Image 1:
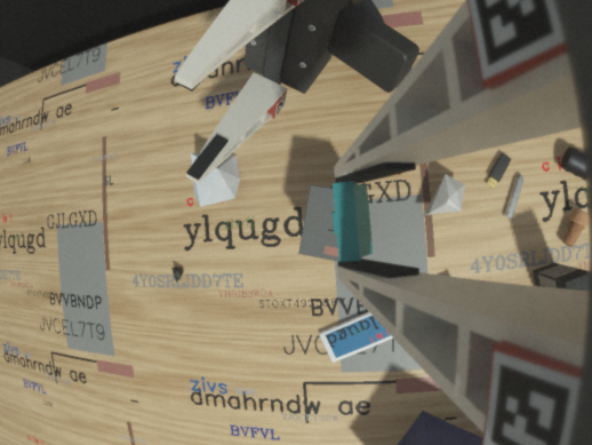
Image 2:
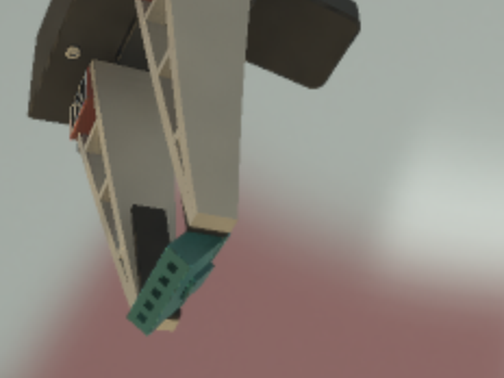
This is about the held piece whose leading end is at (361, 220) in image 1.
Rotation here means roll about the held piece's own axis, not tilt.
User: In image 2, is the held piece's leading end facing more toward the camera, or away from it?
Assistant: toward
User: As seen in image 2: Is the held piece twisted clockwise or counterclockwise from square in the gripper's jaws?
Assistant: clockwise
